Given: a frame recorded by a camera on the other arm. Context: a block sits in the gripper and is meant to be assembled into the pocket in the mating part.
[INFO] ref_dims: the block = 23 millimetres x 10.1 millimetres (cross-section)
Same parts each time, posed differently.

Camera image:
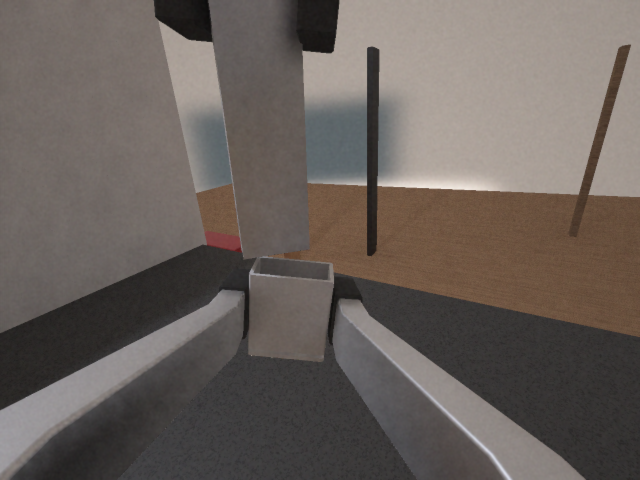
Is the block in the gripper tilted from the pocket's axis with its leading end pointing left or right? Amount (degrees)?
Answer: Right, 7°
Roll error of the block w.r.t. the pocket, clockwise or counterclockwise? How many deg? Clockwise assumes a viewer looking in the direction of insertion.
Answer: Counterclockwise, 19°
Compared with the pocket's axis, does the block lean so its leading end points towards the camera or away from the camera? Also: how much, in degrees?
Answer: Away, 2°
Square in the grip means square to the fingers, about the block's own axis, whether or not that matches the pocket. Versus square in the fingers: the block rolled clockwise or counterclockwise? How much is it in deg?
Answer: Counterclockwise, 19°
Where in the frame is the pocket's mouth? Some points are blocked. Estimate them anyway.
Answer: x=293, y=268

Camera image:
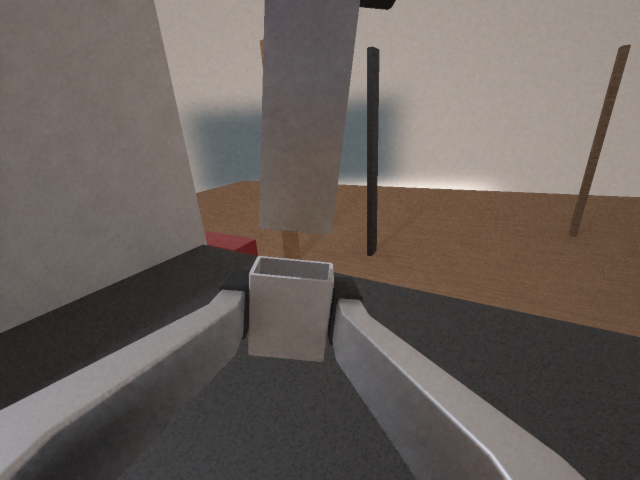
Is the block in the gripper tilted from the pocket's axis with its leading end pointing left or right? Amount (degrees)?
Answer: 0°
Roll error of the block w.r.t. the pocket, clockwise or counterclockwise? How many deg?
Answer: 0°
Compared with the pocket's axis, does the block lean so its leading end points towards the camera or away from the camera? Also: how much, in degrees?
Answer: 0°
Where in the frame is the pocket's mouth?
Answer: x=293, y=268

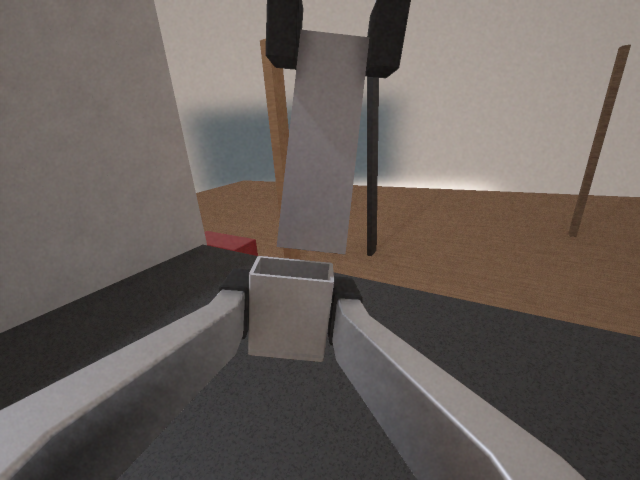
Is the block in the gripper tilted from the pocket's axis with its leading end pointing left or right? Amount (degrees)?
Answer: Left, 1°
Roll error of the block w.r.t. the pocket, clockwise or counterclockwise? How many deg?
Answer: 0°
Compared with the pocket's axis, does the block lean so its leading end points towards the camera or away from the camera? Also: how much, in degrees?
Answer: Towards, 22°
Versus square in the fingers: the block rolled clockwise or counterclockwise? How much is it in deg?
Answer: 0°
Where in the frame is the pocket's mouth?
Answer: x=293, y=268

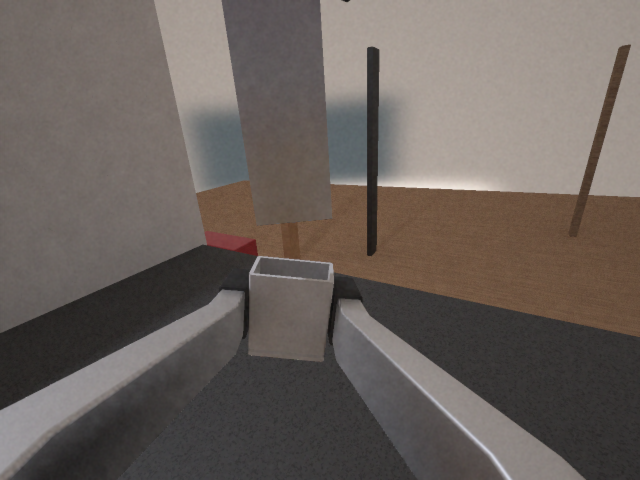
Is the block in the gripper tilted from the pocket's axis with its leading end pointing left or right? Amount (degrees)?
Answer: Right, 10°
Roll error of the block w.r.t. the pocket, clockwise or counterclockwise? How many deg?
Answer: Counterclockwise, 5°
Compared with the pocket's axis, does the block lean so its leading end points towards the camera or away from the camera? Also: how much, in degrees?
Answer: 0°
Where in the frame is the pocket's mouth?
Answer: x=293, y=268

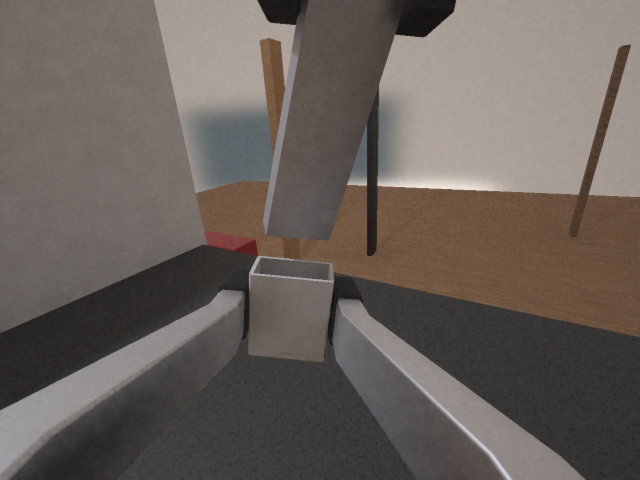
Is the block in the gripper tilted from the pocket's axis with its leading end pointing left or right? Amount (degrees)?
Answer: Left, 8°
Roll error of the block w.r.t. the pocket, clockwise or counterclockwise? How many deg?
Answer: Counterclockwise, 17°
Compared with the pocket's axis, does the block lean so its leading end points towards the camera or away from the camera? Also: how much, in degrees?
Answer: Away, 11°
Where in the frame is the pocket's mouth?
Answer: x=293, y=268

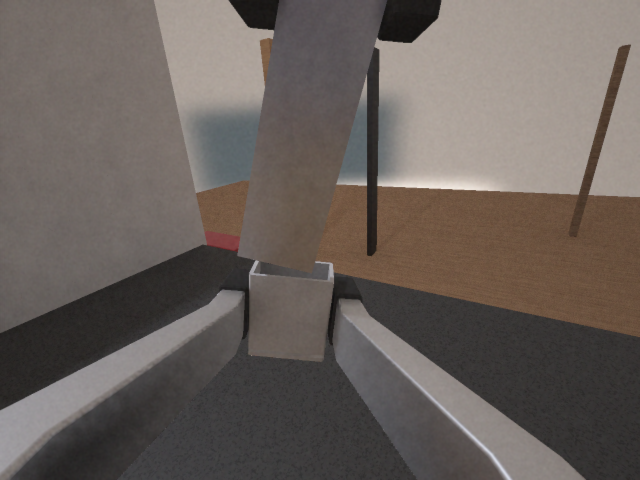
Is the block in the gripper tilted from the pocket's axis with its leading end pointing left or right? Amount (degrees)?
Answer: Left, 9°
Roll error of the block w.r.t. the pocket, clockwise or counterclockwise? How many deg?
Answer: 0°
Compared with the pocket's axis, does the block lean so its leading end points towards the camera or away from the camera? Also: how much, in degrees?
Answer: Away, 1°
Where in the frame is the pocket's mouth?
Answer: x=293, y=268

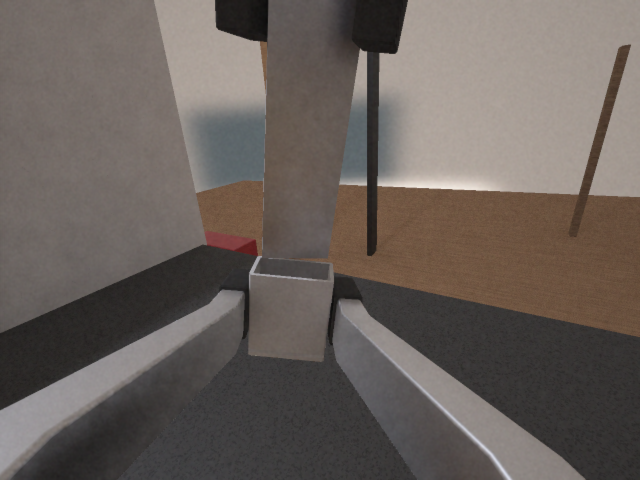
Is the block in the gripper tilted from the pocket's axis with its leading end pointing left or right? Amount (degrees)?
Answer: Left, 1°
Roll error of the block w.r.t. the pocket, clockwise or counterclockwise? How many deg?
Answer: Counterclockwise, 11°
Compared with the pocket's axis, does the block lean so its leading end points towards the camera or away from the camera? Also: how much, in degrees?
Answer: Away, 7°
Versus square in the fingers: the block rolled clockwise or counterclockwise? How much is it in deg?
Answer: Counterclockwise, 24°
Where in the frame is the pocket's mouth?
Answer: x=293, y=268

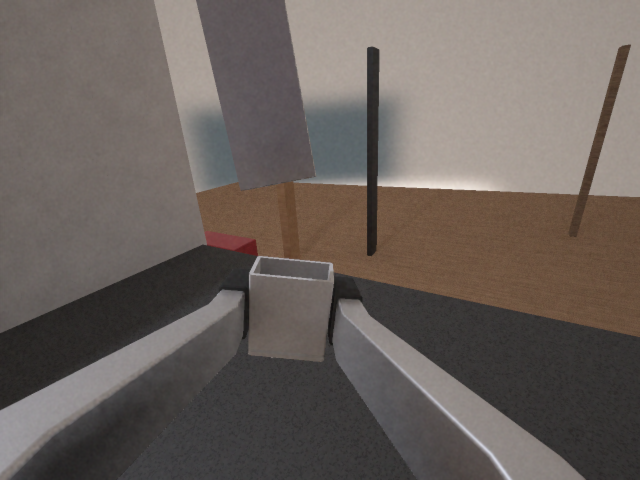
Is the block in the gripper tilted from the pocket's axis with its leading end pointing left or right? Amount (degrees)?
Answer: Right, 15°
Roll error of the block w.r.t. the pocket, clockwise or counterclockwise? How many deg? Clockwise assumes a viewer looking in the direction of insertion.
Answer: 0°
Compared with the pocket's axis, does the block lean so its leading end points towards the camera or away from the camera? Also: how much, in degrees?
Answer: Towards, 11°
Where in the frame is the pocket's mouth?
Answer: x=293, y=268
